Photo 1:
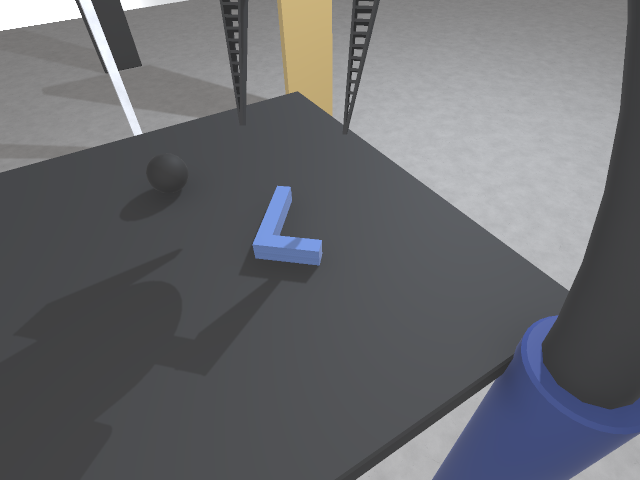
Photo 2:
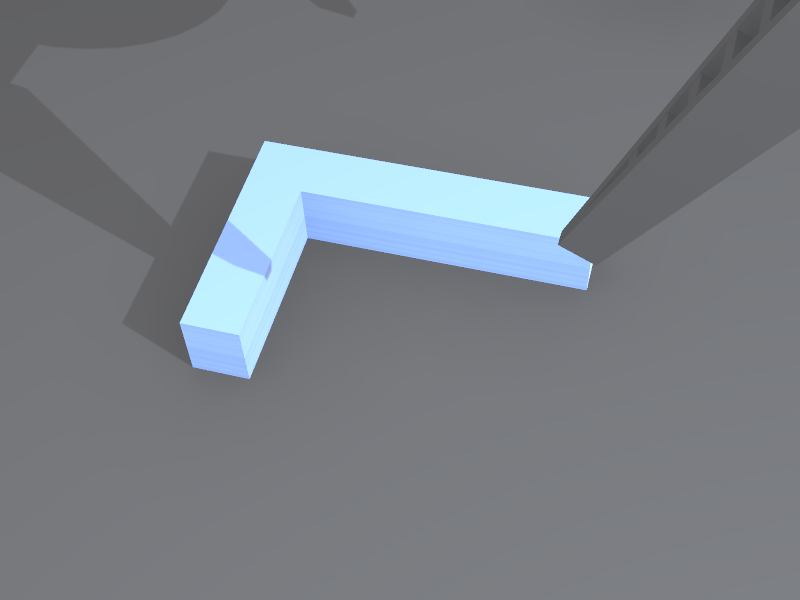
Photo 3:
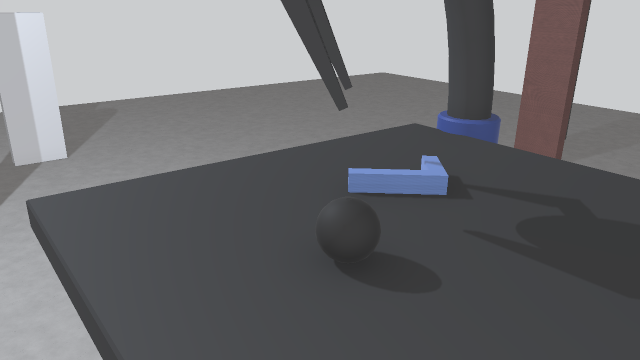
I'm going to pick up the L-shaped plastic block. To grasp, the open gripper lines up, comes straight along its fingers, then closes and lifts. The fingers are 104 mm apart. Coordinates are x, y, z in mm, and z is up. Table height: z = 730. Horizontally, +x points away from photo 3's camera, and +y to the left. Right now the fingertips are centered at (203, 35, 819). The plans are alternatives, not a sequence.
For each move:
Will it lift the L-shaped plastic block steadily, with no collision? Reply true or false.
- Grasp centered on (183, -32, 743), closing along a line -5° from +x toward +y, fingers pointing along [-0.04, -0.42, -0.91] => true
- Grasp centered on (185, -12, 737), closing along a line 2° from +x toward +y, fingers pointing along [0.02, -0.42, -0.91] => true
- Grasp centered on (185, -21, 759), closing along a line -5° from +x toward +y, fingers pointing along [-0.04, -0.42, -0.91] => false
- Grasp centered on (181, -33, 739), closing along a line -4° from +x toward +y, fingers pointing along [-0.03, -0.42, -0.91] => true
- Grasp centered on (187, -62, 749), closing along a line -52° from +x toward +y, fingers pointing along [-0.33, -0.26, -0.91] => false
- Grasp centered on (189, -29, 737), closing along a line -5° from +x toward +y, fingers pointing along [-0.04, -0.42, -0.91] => true
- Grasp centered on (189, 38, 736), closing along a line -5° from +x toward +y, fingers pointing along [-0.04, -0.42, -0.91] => false
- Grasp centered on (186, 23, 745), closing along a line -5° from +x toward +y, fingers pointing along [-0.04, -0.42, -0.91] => true
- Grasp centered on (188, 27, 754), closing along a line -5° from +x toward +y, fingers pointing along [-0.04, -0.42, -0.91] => false
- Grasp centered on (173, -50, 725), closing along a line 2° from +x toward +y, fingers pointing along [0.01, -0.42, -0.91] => false
